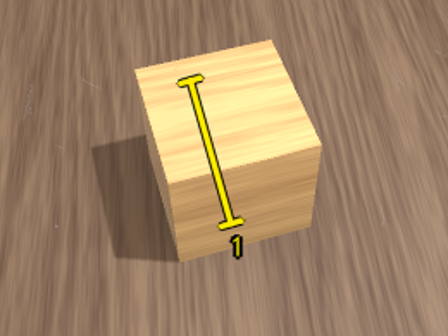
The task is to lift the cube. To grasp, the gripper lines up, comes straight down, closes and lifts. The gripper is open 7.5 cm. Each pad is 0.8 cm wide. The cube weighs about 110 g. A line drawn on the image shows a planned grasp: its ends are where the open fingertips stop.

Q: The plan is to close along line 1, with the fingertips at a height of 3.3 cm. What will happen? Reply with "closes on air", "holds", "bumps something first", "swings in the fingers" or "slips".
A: holds
